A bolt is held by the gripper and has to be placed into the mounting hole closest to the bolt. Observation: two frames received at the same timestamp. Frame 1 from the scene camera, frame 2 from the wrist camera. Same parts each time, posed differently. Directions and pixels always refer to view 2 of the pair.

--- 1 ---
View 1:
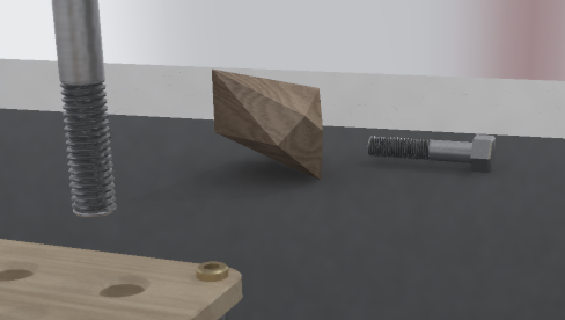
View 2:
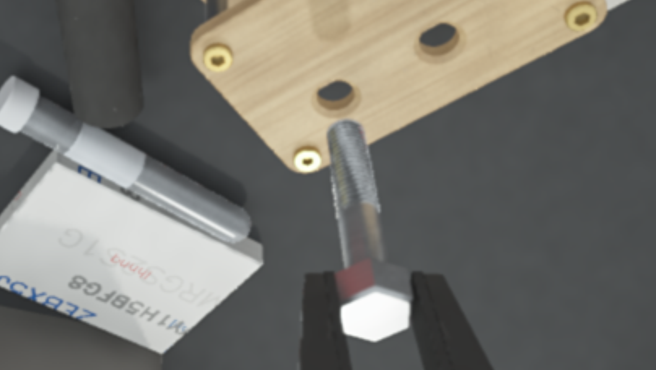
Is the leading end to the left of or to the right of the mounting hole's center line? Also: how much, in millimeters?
Right, 0.8 mm
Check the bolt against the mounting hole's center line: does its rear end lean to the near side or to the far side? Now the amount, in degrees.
0°
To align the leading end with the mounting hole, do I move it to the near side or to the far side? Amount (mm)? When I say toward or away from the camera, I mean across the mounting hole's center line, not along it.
Far side, 3.7 mm

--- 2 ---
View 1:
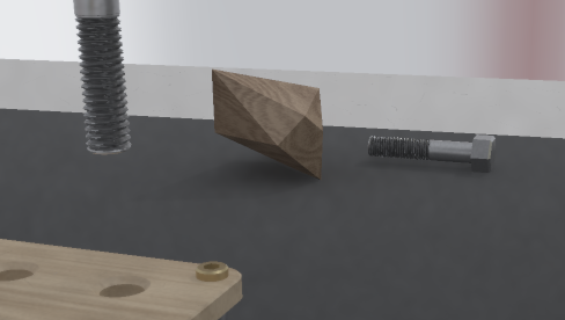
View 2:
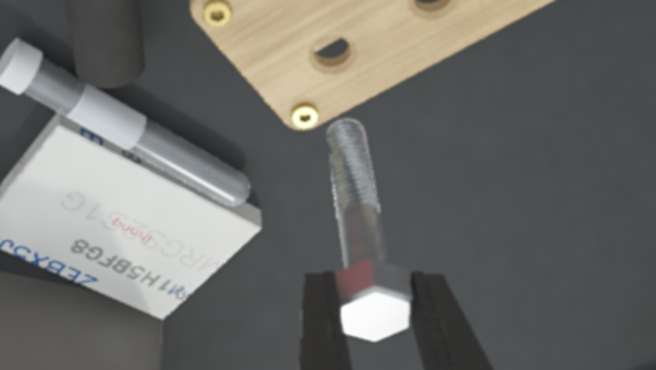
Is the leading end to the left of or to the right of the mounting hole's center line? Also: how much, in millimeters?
0.0 mm
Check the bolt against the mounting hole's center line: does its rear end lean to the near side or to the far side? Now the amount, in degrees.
0°
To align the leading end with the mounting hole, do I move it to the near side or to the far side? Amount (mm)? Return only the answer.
0.0 mm
